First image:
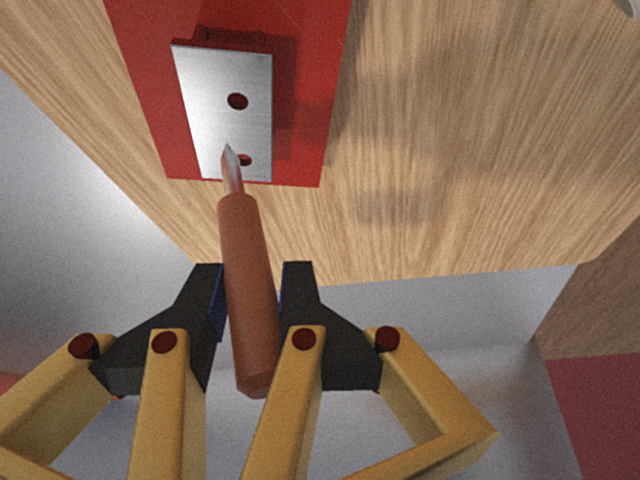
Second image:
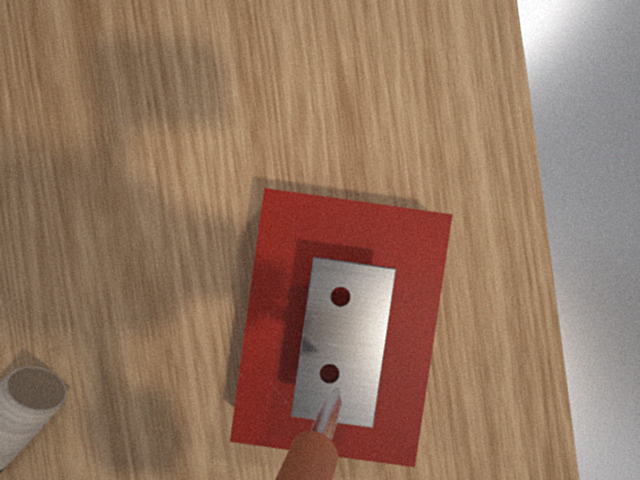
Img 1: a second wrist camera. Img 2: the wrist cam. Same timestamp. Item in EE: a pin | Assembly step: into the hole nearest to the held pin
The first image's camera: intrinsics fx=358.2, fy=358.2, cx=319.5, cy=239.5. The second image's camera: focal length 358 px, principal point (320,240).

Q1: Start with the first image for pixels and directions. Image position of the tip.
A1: (226,143)

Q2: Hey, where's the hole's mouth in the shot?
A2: (237,101)

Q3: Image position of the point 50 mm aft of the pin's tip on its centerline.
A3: (247,268)

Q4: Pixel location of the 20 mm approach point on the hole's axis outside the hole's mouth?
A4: (231,142)

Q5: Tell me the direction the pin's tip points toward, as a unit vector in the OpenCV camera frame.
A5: [-0.25, -0.76, 0.60]

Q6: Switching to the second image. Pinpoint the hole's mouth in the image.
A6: (329,373)

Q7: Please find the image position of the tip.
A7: (338,388)

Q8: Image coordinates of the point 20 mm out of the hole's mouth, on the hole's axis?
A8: (331,399)

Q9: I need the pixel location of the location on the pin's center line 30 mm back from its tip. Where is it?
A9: (313,455)

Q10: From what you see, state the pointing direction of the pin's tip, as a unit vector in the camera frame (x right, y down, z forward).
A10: [0.24, -0.12, 0.96]

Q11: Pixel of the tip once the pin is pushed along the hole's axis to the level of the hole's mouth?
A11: (335,367)

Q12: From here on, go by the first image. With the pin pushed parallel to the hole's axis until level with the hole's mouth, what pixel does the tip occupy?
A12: (233,107)

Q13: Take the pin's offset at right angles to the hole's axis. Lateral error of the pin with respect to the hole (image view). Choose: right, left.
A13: Left

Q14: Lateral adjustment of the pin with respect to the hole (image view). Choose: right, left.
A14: Right

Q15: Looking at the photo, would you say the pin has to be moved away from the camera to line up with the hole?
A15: No

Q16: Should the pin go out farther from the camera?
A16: No

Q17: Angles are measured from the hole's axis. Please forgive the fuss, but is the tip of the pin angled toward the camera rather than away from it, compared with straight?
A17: No
